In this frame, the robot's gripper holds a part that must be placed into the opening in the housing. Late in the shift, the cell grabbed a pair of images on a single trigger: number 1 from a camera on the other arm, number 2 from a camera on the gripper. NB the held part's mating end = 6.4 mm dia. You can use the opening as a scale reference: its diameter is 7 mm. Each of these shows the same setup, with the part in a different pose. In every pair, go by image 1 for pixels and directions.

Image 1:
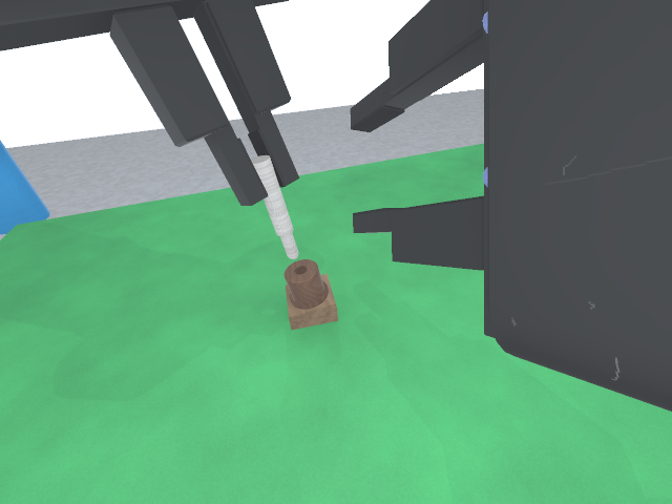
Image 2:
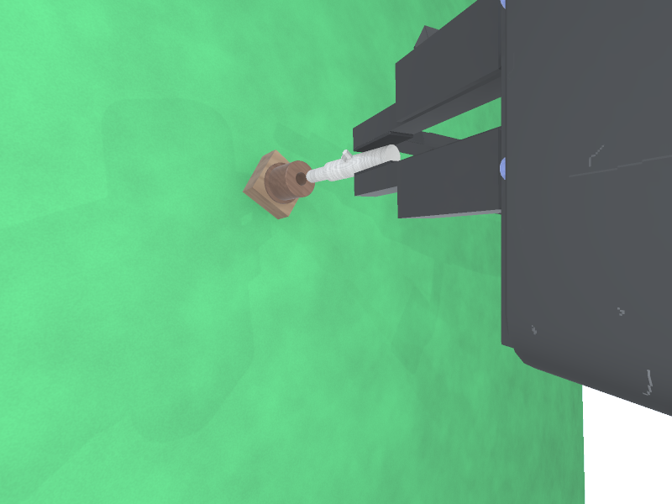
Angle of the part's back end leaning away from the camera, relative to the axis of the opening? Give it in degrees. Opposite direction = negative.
0.0
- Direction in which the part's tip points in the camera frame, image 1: [0.18, 0.78, 0.60]

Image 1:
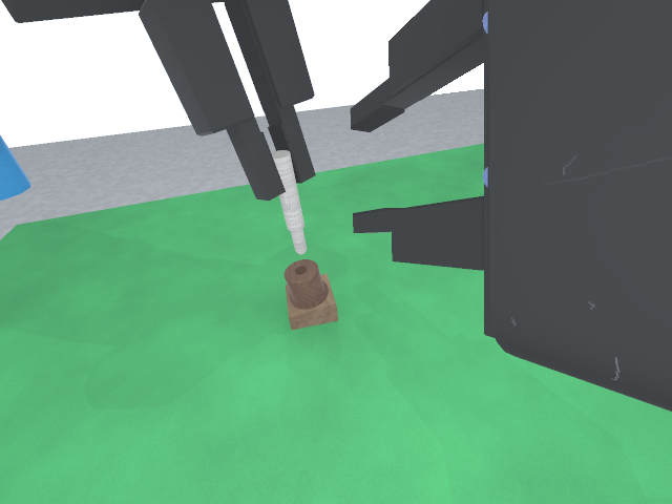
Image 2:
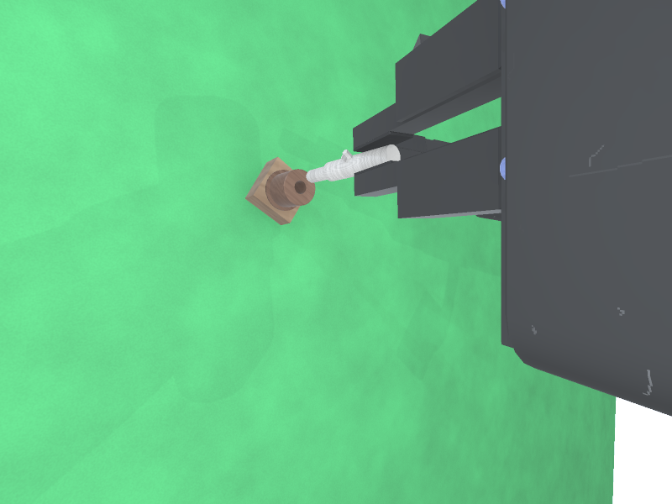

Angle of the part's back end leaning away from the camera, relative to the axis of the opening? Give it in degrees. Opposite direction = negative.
-3.6
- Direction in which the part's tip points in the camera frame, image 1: [0.10, 0.76, 0.64]

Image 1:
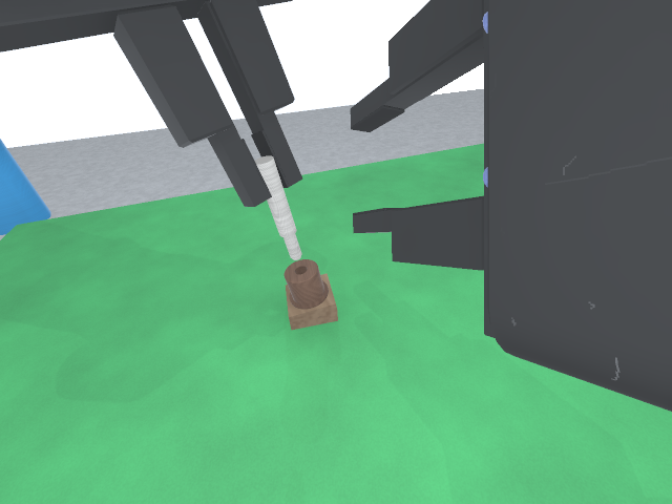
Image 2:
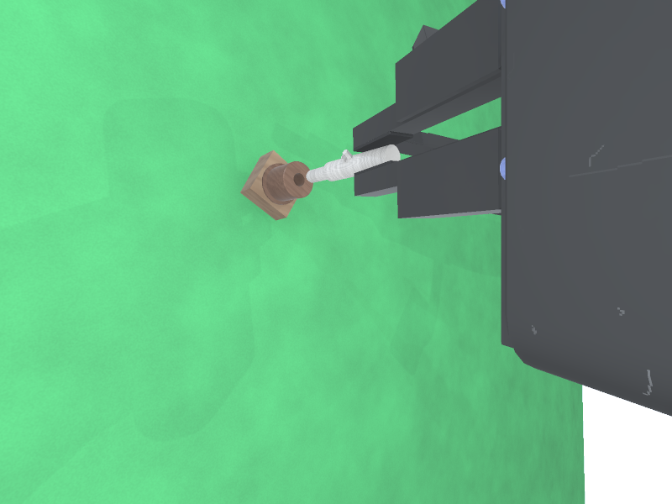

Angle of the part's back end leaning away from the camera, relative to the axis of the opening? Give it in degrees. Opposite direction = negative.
0.0
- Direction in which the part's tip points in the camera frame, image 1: [0.18, 0.78, 0.60]
